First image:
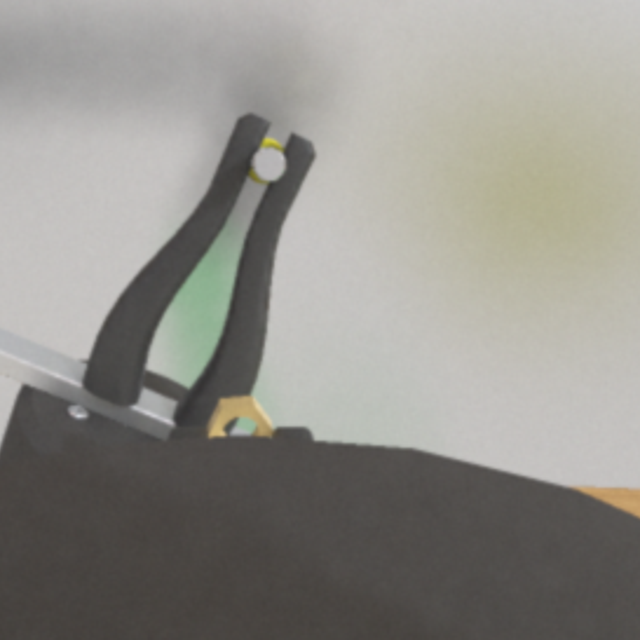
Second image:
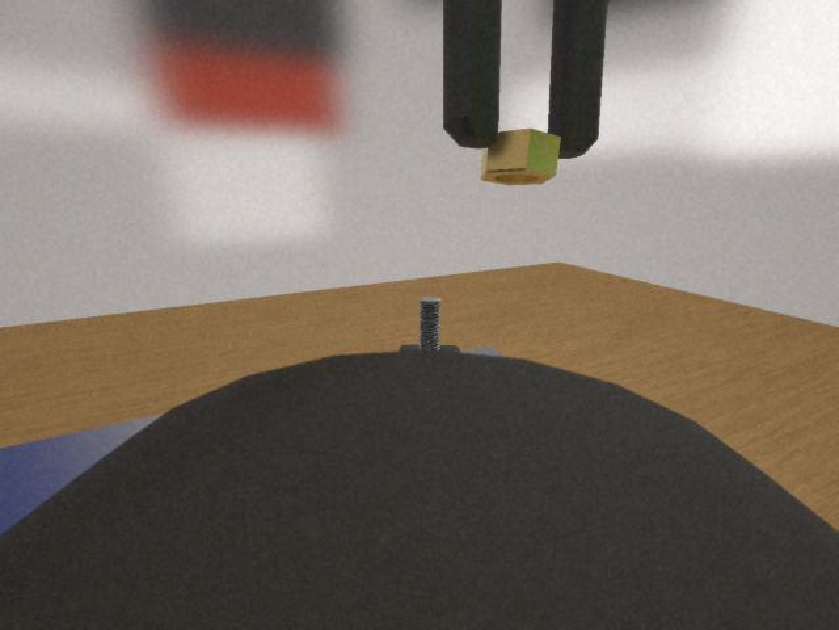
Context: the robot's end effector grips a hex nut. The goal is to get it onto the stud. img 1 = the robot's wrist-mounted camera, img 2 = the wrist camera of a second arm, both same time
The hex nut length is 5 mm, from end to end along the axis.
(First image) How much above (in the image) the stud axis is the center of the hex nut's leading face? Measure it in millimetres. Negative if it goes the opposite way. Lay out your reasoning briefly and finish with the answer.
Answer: Leading end at [238, 422], stud at [269, 165]
Gap along the axis ≈ 24.9 mm
Pushed straight on, it lands at [238, 373]
Its miss has a component of 208.1 px down in the image
Scale that way ≈ 4.99 px/mm
Offset = 208.1 / 4.99 = 41.7 mm
So: -41.7
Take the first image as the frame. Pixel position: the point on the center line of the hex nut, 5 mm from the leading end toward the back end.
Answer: [240, 434]
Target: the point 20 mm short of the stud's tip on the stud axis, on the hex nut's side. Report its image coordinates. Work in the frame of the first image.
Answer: [275, 169]
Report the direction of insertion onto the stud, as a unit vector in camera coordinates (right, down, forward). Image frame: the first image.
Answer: [0.04, -0.36, 0.93]
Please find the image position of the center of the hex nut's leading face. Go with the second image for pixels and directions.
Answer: [515, 178]
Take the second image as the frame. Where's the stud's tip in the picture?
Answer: [430, 298]
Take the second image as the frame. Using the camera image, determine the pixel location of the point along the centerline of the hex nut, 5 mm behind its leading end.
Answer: [519, 142]
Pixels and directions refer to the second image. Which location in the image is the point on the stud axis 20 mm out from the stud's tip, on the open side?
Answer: [431, 222]
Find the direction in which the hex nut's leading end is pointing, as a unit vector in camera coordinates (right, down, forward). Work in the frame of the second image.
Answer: [-0.06, 0.98, 0.18]
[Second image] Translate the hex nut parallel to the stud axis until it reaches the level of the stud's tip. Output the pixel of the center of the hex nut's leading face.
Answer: [504, 343]
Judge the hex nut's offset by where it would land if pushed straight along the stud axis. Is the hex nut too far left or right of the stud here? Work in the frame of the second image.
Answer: right
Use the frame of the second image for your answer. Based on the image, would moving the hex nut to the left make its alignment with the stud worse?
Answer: No
